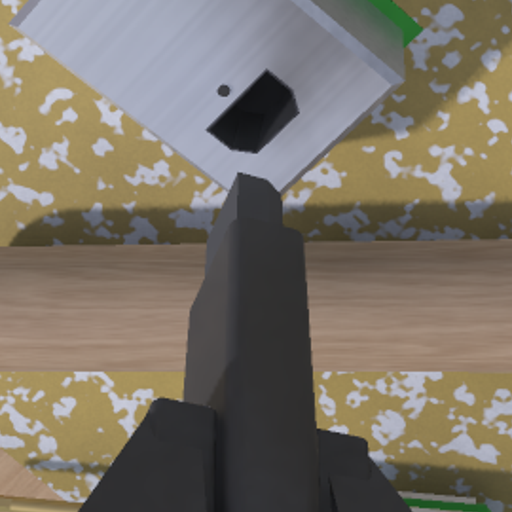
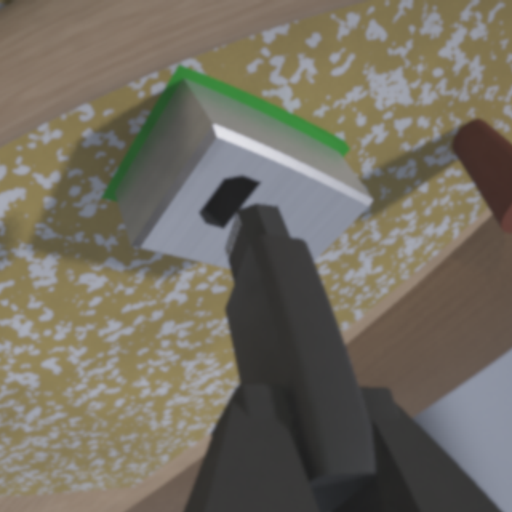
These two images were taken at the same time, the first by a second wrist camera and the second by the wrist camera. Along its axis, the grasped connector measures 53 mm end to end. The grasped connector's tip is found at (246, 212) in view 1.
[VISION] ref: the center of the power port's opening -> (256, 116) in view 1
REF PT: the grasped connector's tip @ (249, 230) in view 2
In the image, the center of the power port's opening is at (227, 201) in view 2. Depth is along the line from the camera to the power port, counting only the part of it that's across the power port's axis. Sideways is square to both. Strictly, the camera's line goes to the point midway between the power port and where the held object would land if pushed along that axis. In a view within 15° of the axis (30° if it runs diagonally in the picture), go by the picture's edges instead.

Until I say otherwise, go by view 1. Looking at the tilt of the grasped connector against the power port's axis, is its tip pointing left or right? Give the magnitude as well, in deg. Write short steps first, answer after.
Tip at (246, 212)
30 mm back along its center line: (244, 384)
If it were straight, that would be at (212, 364)
The difference has a component of 36.5 px right
At about 8.47 px/mm, that's 36.5 / 8.47 = 4.3 mm
Its rear end leans asin(4.3 / 30) = 8° that way, so its tip points left
So: left, 8 deg
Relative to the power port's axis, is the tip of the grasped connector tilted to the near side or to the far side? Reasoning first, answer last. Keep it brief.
Tip at (246, 212)
30 mm back along its center line: (244, 384)
If it were straight, that would be at (212, 364)
The difference has a component of 15.9 px to the far side
At about 6.54 px/mm, that's 15.9 / 6.54 = 2.4 mm
Its rear end leans asin(2.4 / 30) = 5° that way, so its tip points to the near side
So: near side
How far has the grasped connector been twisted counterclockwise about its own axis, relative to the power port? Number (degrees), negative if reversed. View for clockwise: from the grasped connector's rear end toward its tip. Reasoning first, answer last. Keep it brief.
Across its tip, its midline runs from (222, 205) to (270, 218)
Matched to the power port, that would run from (226, 199) to (265, 224)
So it's rolled about 20° counterclockwise
So: 20
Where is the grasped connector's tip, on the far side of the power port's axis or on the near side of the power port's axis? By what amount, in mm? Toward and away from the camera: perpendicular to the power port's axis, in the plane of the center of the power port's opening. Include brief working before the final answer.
View 1: tip at (246, 212), power port at (256, 116)
View 2: tip at (249, 230), power port at (227, 201)
Let g be the gap along the axis, d the offset away from view 1's camera, and s the offset to the right in view 1
s ≈ 1.8 mm
In view 1 it looks 13.9 mm out along the axis: 0.51 g + 0.86 d - 0.01 s = 13.9
In view 2 it looks 6.9 mm out along the axis: 0.73 g - 0.62 d - 0.29 s = 6.9
Solving: g = 15.9 mm, d = 6.8 mm
So: far side, 6.8 mm
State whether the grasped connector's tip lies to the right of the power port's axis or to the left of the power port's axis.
right
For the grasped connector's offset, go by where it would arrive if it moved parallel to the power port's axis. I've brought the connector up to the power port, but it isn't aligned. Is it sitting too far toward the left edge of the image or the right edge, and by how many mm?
The right edge, 1.8 mm
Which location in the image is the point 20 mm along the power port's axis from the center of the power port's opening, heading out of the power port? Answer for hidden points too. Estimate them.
(239, 187)
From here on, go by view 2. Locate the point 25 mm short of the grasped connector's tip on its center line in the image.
(280, 334)
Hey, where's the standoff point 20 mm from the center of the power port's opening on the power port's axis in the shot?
(259, 268)
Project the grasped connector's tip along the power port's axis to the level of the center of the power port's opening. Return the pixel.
(222, 178)
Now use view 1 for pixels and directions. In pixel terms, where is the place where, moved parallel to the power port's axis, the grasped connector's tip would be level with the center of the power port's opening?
(259, 153)
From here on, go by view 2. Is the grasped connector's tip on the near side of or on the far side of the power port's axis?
near side
